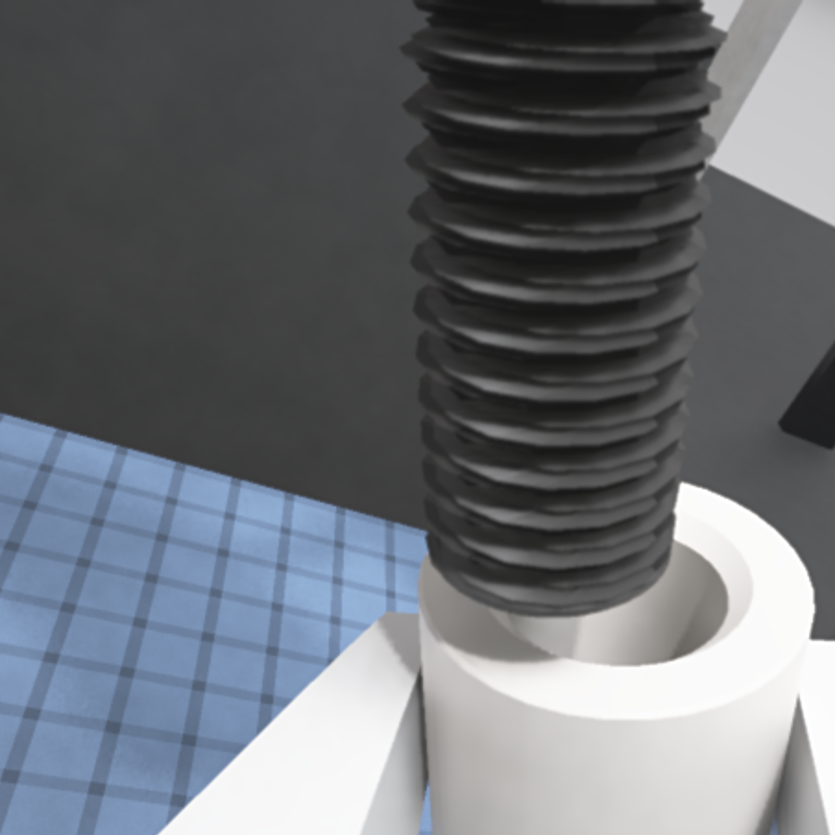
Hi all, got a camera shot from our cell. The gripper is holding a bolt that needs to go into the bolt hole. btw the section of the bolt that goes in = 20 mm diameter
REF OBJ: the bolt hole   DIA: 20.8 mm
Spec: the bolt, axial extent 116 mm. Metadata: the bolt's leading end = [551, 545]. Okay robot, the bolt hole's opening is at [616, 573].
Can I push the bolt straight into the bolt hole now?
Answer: No. Move the bolt 5.6 mm right and 7.5 mm to the far side. Then slide it straight in.
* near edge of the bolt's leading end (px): [544, 618]
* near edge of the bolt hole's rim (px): [616, 649]
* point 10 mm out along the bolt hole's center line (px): [623, 479]
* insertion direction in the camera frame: [-0.05, 0.86, 0.51]
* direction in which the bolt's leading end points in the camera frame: [-0.05, 0.86, 0.51]
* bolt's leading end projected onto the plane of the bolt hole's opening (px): [549, 623]
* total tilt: 0°
